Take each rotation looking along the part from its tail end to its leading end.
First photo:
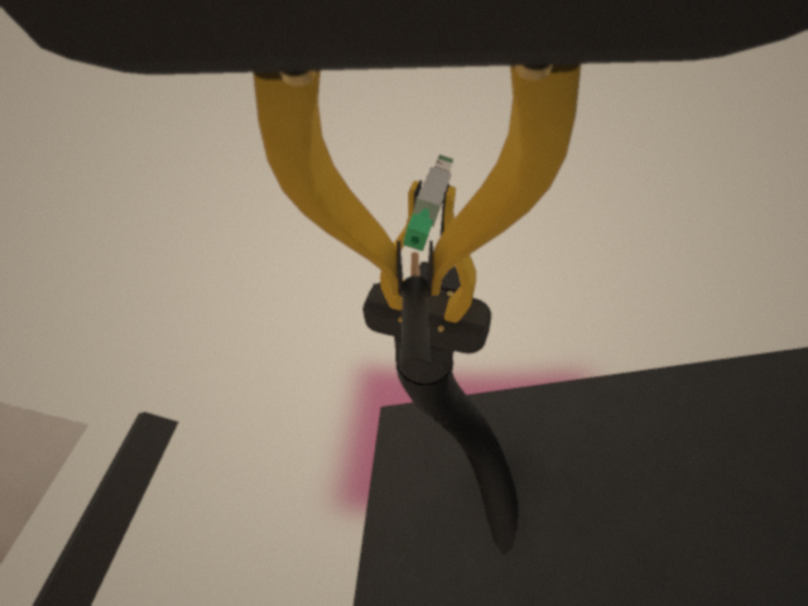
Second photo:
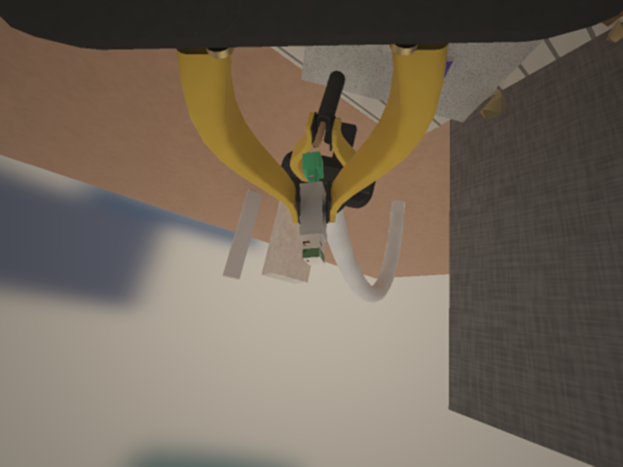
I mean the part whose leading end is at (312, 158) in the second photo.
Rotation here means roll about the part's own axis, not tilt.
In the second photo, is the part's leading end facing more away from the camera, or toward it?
away
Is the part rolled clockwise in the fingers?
no
